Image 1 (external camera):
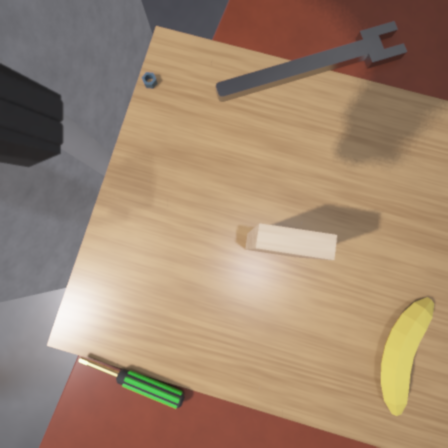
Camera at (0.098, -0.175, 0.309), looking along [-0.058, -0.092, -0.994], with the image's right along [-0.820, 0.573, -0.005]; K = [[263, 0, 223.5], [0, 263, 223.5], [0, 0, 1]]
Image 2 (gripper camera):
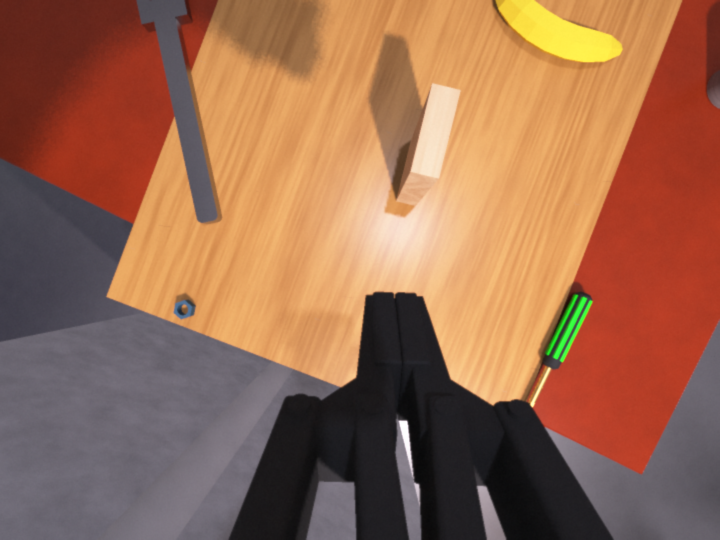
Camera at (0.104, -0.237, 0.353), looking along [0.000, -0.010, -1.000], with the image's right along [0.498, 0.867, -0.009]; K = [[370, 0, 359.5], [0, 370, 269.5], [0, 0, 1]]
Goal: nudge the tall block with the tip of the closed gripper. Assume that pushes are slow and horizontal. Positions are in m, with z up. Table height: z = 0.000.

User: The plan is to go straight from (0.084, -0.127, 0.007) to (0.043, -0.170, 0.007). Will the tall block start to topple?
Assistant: No.
